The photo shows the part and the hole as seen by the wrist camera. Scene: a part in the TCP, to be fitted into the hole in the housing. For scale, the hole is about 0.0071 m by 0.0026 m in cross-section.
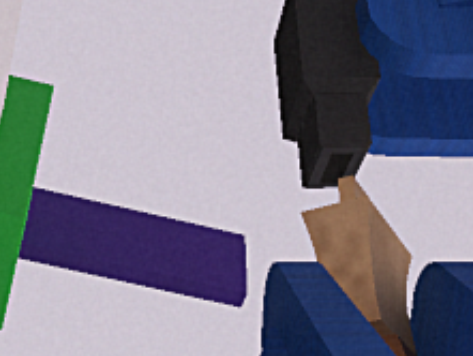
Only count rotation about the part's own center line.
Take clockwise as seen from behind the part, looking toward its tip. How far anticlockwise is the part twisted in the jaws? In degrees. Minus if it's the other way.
31
